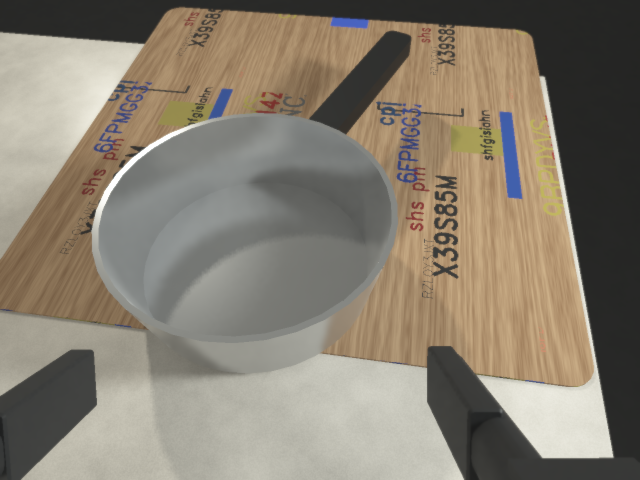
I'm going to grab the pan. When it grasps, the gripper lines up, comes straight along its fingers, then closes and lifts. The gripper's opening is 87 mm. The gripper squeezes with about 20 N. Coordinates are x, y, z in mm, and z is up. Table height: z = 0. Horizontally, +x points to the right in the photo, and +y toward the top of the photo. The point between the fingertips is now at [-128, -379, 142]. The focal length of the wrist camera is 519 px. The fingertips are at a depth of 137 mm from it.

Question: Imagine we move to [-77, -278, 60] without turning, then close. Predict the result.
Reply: A finger catches its edge, and pushes it aside.

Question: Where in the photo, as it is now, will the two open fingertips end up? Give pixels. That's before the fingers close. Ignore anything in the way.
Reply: [306, 256] and [478, 254]

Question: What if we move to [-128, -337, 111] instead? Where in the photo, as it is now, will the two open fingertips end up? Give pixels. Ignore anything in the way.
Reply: [156, 304] and [399, 301]

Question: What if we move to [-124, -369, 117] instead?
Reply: [144, 380] and [423, 377]
